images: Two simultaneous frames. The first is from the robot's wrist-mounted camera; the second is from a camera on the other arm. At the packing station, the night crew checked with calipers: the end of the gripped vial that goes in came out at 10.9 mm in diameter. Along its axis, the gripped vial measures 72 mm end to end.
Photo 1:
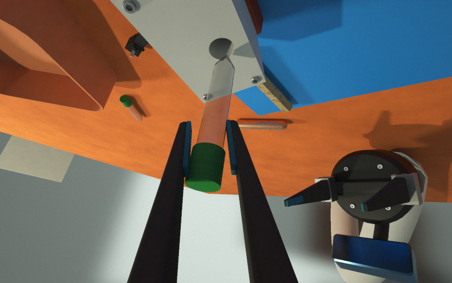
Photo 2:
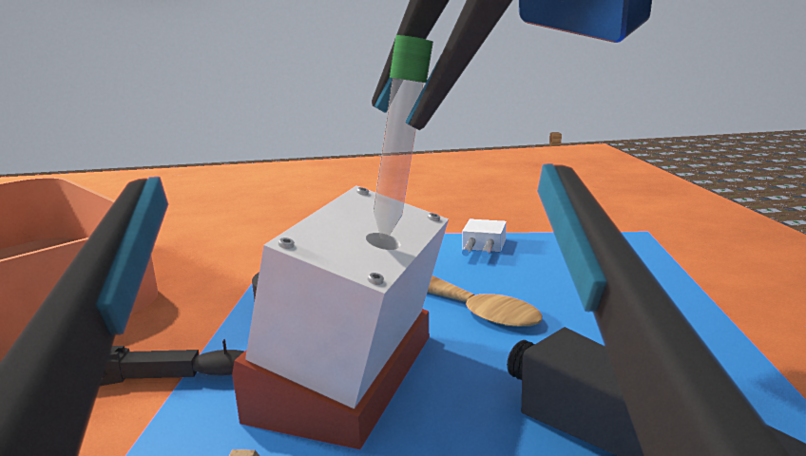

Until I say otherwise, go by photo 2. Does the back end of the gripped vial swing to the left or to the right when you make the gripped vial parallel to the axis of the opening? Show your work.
Tip at (383, 238)
50 mm back along its center line: (404, 102)
If it were straight, that would be at (416, 108)
The difference has a component of 13.0 px to the left
At about 2.91 px/mm, that's 13.0 / 2.91 = 4.5 mm
Its back end leans asin(4.5 / 50) = 5° that way, so its tip points to the right
=> right

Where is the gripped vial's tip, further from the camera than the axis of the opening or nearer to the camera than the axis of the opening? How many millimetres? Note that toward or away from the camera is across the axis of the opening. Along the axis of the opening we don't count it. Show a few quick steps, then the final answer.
Photo 2: tip at (383, 238), opening at (383, 241)
Photo 1: tip at (226, 57), opening at (221, 49)
Let g be the gap along the axis, d the offset away from photo 2's camera, and s the offset to the right in photo 2
s ≈ 0.0 mm
In photo 2 it looks 1.1 mm out along the axis: 0.9 g + 0.43 d = 1.1
In photo 1 it looks 4.1 mm out along the axis: 0.64 g - 0.62 d - 0.46 s = 4.1
Solving: g = 2.9 mm, d = -3.6 mm
=> nearer, 3.6 mm

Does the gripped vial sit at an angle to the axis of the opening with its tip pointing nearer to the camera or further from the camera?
nearer
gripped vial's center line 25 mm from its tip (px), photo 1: (220, 91)
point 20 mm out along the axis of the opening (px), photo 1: (224, 77)
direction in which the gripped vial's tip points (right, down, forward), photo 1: [0.12, -0.84, 0.53]
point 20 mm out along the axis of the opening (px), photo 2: (395, 193)
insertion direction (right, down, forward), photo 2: [-0.23, 0.88, 0.40]
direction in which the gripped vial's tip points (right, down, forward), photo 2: [-0.15, 0.96, 0.23]
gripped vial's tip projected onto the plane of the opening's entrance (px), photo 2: (382, 245)
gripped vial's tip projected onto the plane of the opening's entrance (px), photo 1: (226, 53)

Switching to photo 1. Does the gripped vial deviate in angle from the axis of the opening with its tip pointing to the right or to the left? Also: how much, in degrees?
right, 10 degrees

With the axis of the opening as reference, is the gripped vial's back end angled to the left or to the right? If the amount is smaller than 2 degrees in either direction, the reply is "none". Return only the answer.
left
